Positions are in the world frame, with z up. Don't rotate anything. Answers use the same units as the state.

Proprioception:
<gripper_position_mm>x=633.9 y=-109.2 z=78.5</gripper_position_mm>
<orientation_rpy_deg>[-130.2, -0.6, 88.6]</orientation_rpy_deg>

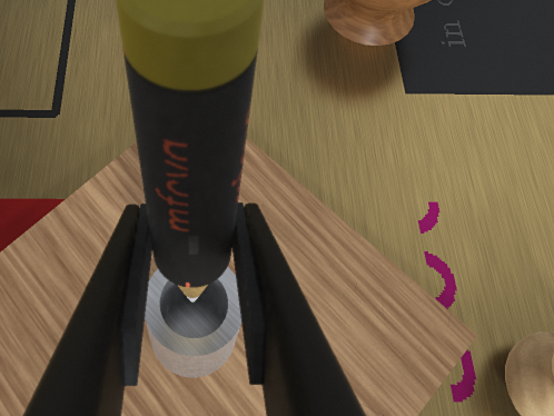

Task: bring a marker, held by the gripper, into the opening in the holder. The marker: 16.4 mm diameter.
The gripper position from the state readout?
x=633.9 y=-109.2 z=78.5
